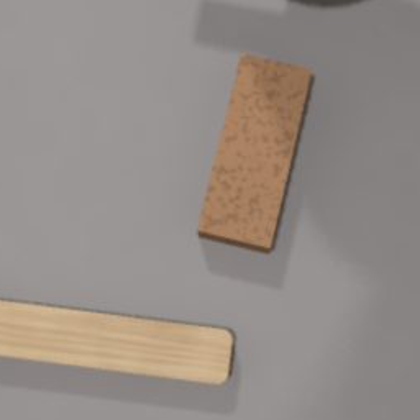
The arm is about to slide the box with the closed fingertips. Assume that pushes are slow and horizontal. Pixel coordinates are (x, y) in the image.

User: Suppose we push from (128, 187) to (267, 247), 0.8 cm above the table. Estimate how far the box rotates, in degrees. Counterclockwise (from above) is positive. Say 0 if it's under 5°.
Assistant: 43
